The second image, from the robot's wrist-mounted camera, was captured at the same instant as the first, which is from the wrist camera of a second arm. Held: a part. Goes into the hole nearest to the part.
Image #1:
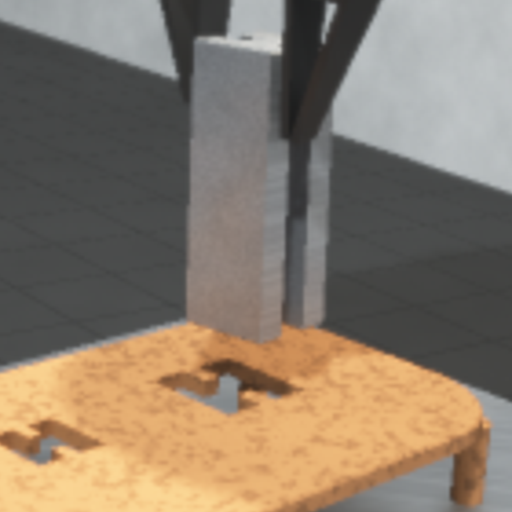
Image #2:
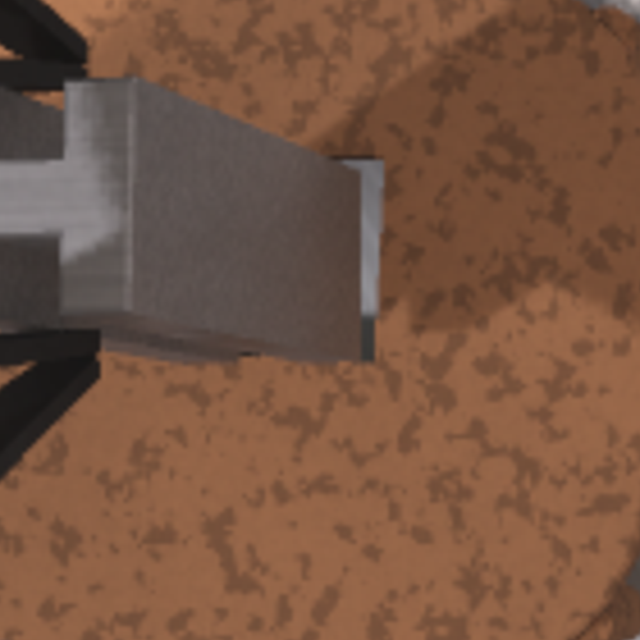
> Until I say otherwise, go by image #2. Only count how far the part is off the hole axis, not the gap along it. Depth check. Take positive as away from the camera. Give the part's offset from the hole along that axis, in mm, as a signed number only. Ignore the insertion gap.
-3.1
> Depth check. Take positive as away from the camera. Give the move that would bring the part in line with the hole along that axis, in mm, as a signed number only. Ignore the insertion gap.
+3.1
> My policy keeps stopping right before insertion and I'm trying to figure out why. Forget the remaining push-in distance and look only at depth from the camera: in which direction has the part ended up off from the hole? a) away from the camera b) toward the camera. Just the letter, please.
b
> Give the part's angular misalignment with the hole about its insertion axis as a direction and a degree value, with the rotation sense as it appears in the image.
anticlockwise 3 deg
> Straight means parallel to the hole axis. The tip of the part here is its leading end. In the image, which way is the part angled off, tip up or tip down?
Tip down
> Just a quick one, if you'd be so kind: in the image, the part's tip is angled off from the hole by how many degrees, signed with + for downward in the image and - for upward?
+2°
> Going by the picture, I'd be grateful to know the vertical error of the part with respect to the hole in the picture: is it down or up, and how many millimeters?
Down, 1.1 mm
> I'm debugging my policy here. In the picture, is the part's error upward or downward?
Downward
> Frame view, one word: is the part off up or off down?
down
